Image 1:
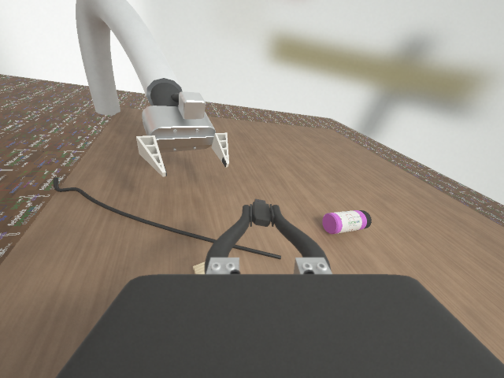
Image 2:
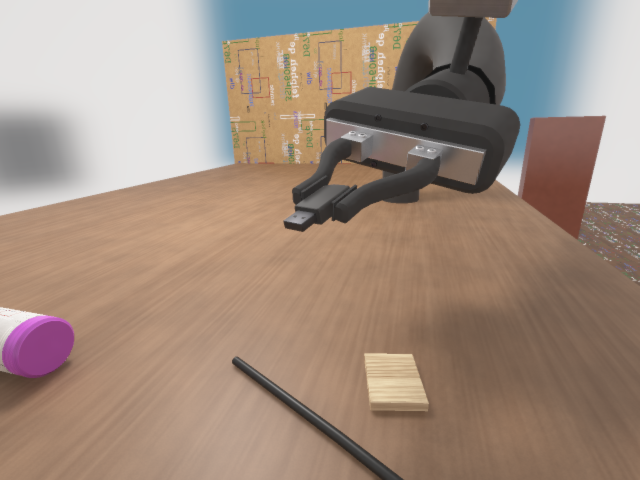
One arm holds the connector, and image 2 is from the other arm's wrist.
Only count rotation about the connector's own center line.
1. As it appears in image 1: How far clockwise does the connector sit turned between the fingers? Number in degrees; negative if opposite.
11
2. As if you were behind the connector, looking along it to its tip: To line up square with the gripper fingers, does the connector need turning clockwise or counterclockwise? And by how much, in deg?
11° counterclockwise
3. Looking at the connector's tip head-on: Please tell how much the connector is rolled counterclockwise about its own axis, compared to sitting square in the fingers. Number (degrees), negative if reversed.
11
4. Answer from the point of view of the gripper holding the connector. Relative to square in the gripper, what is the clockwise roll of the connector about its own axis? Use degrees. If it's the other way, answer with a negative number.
11
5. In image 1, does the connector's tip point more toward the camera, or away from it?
Away
